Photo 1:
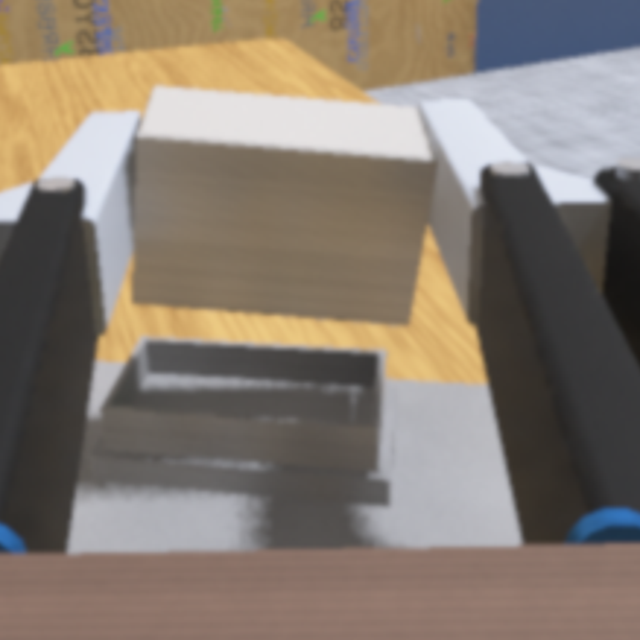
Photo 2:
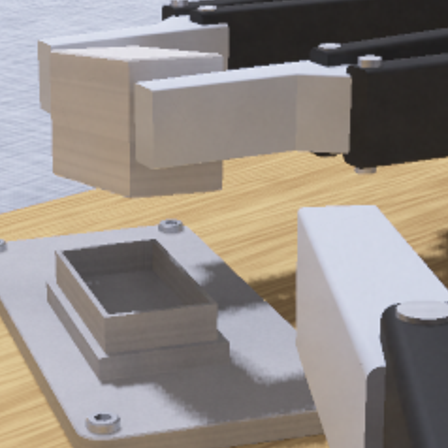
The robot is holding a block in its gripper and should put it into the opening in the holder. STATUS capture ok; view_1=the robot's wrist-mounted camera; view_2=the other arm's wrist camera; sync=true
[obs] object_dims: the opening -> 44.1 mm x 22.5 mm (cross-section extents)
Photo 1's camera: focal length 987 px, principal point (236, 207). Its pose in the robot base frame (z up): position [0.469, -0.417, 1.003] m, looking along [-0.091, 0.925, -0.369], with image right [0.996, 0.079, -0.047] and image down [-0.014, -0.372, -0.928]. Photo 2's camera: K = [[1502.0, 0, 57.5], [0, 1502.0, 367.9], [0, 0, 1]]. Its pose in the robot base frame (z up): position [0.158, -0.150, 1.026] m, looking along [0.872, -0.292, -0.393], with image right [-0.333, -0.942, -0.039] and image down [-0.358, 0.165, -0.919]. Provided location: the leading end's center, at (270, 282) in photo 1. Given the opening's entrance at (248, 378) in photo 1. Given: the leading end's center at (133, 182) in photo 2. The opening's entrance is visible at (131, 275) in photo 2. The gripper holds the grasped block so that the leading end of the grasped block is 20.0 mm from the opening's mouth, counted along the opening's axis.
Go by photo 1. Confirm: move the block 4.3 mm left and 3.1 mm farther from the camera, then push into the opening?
Not yet. Tilt the block's upper end 7° left and 4° farther from the camera, pivoting on its leading end. Turn it 9° clockwise, as seen from its upper end. Then make that move, and slide it straight in.
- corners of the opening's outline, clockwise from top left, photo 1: (145, 339), (379, 353), (370, 423), (108, 405)
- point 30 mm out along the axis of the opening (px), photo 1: (241, 220)
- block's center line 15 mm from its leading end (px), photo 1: (278, 200)
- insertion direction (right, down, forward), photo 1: [0.05, 0.93, 0.37]
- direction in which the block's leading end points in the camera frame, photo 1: [-0.08, 0.90, 0.43]
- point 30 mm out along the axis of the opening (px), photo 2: (129, 145)
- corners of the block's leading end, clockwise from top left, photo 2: (55, 175), (135, 168), (219, 191), (131, 198)
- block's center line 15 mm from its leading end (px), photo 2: (132, 115)
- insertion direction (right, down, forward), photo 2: [0.04, 0.92, 0.39]
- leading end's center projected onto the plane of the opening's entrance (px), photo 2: (135, 267)
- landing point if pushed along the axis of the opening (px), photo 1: (274, 386)
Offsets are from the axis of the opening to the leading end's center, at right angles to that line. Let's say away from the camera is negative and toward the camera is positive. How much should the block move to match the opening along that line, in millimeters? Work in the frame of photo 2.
+5.3 mm
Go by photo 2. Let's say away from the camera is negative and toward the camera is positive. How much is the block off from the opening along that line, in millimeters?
-5.3 mm
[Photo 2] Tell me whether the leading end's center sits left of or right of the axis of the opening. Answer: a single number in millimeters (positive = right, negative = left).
+0.9
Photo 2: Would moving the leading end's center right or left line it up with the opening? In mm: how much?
0.9 mm left
